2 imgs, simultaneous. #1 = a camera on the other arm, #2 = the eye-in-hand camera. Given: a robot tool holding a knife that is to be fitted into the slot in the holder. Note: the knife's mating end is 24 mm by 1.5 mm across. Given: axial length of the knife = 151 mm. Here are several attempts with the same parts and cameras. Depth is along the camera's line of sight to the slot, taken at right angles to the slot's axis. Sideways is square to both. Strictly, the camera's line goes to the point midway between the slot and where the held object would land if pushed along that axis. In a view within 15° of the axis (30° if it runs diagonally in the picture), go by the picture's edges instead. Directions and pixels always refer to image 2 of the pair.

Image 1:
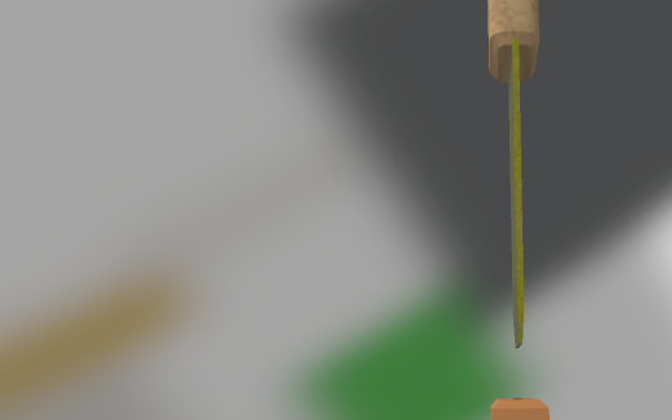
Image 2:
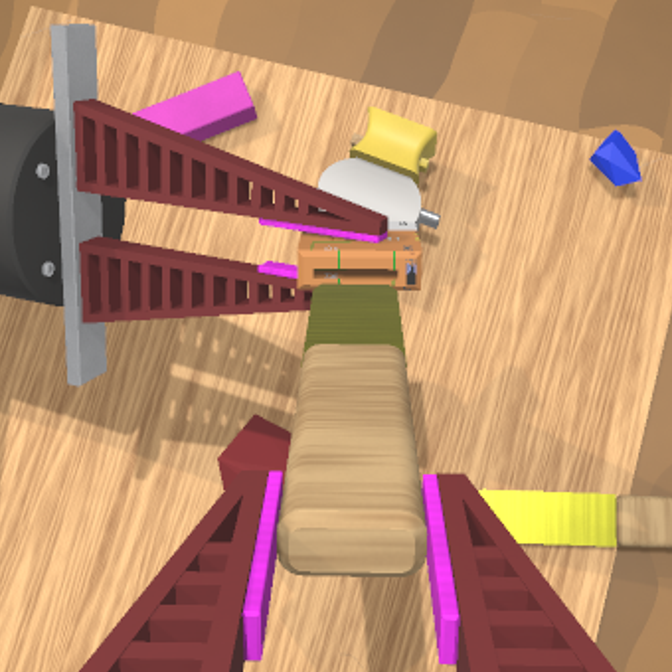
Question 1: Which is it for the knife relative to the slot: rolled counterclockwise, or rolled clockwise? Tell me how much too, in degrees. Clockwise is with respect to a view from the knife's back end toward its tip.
0 degrees

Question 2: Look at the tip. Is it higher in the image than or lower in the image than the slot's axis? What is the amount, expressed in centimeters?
0.00 cm

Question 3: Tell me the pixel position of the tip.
[355, 285]

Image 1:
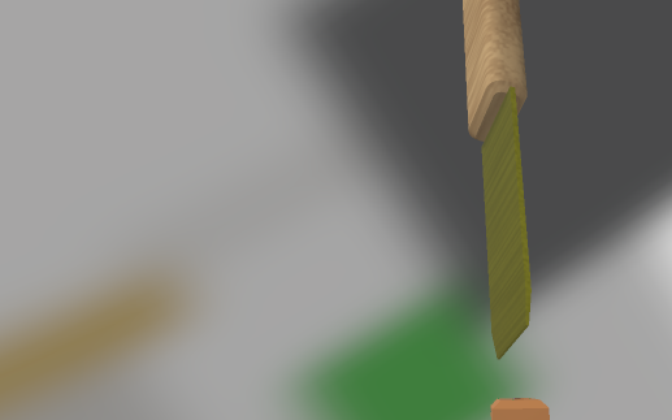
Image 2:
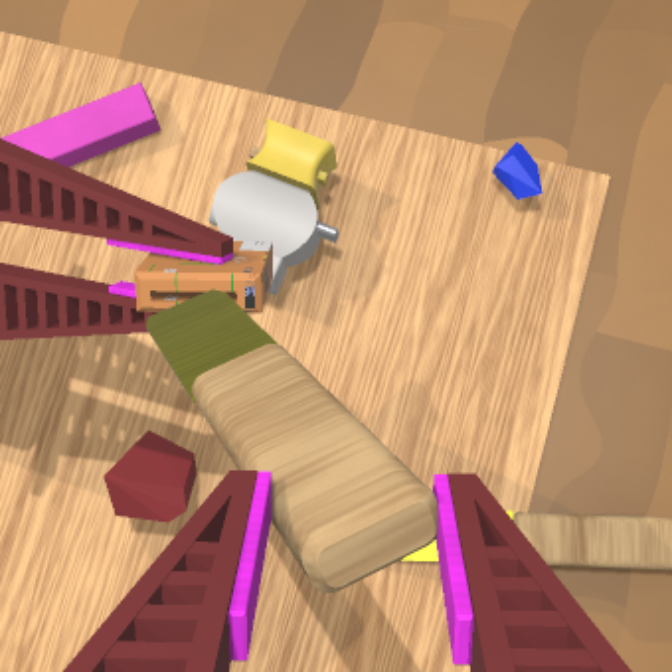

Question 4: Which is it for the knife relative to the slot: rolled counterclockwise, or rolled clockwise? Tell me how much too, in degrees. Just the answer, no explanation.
Counterclockwise, 19 degrees

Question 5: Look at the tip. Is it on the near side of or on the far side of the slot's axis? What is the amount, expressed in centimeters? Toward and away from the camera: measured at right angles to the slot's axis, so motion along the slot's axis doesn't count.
Near side, 0.06 cm

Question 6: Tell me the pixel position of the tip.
[180, 304]

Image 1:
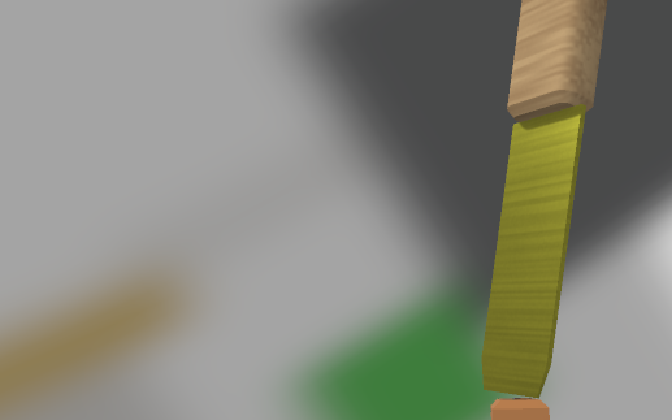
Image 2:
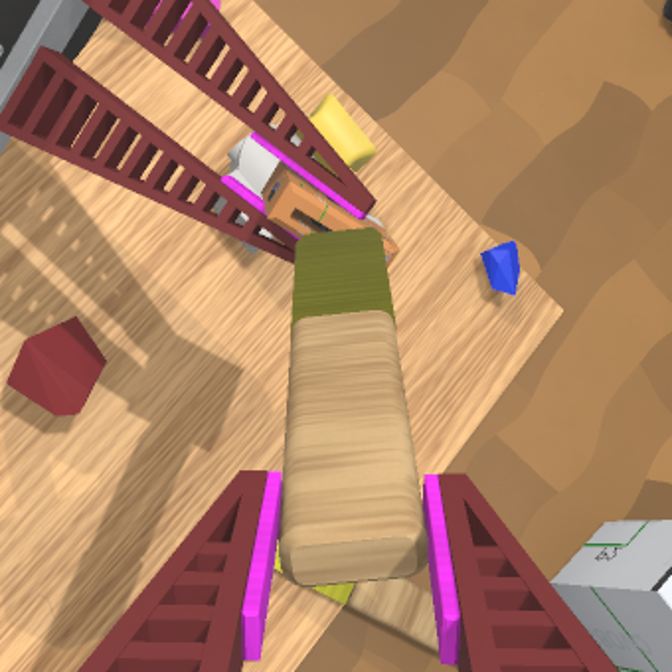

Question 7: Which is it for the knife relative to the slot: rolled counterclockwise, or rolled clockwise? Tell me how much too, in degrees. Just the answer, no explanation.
Counterclockwise, 39 degrees

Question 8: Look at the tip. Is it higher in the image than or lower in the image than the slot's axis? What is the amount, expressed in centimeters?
Higher, 0.13 cm

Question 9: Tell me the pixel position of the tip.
[338, 231]

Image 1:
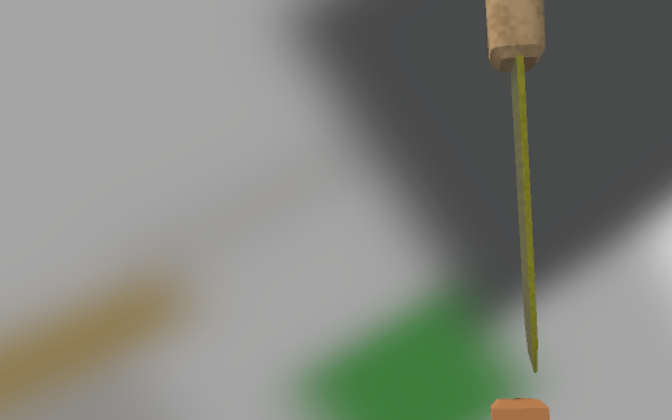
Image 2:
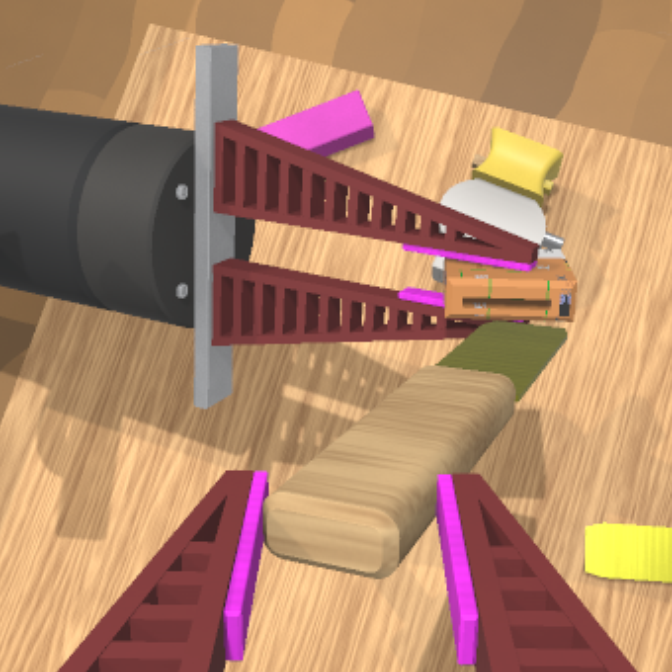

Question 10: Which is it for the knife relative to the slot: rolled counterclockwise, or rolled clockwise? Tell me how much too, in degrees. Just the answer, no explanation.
0 degrees

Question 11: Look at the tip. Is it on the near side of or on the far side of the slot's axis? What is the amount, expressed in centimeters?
Far side, 0.55 cm

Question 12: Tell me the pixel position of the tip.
[530, 325]

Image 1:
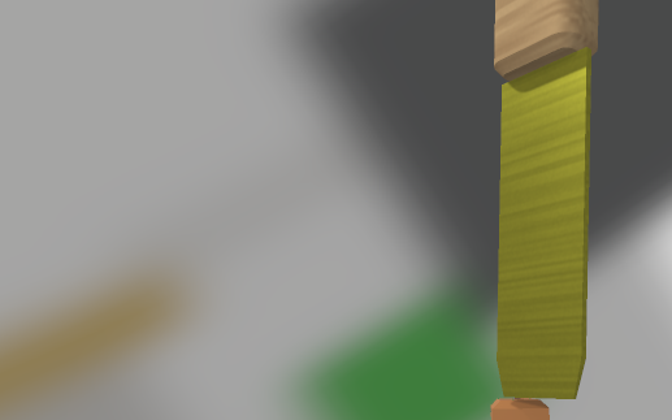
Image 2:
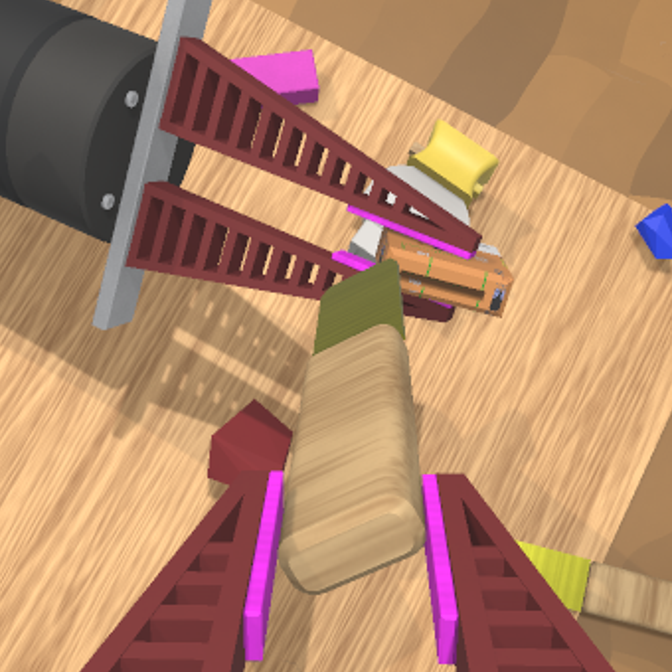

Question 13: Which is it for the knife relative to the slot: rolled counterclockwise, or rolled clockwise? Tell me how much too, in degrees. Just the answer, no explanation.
Counterclockwise, 42 degrees

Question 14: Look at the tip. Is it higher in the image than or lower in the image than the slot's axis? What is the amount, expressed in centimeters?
Higher, 0.36 cm

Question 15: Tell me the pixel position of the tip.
[359, 273]

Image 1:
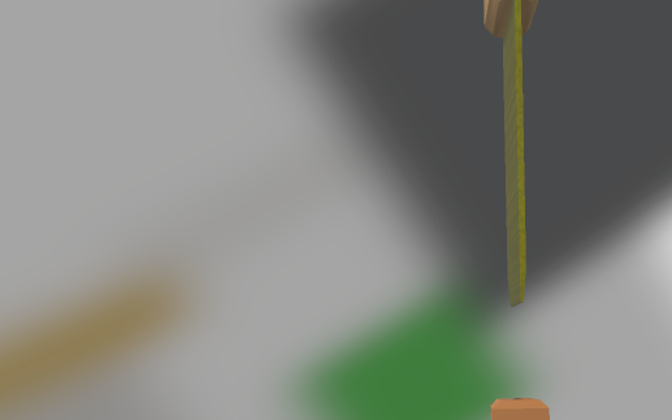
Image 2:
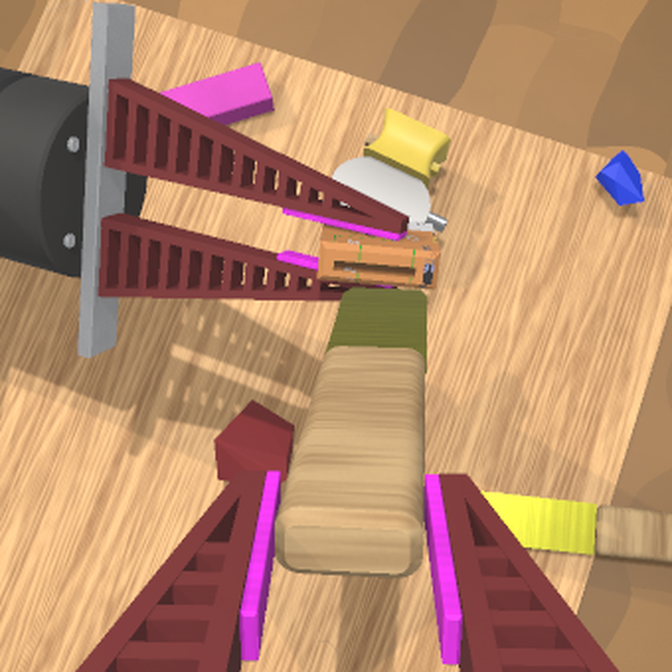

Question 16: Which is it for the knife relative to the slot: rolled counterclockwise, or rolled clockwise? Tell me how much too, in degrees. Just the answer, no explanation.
Counterclockwise, 5 degrees

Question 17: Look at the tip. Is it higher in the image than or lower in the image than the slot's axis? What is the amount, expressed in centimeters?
Lower, 0.01 cm

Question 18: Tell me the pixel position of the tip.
[386, 289]
